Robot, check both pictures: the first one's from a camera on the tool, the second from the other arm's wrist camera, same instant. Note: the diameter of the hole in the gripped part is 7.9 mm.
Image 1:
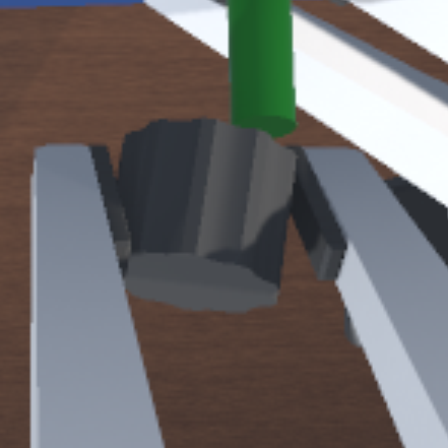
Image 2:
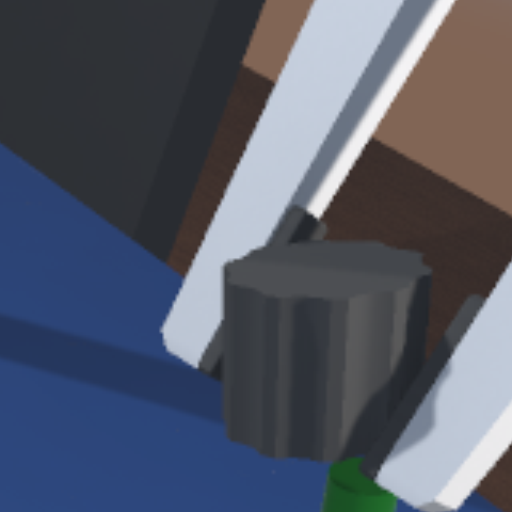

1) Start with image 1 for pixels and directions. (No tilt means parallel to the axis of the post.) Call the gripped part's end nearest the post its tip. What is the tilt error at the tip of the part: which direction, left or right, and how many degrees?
Right, 8°
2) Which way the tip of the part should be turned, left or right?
It should be turned to the left.
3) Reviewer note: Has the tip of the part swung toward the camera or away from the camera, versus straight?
The tip has swung 3° away from the camera.
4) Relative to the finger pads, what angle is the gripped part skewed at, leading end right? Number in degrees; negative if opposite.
12
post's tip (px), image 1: x=263, y=127
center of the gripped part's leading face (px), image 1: x=207, y=154
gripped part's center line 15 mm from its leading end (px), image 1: x=190, y=268
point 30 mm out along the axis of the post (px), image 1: x=271, y=368
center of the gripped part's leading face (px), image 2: x=318, y=422
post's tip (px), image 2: x=364, y=476
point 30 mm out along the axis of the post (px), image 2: x=420, y=199
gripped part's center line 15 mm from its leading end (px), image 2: x=324, y=285
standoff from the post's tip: 3.7 mm
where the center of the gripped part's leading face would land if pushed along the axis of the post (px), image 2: x=313, y=452
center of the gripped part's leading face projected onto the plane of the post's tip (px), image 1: x=207, y=126
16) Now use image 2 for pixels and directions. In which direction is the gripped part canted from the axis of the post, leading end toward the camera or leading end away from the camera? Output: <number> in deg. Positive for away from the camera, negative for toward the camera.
-6
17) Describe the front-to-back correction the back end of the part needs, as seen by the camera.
Leaning toward the camera
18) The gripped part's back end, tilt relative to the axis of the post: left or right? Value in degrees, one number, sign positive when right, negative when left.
-7
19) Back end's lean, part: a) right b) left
b
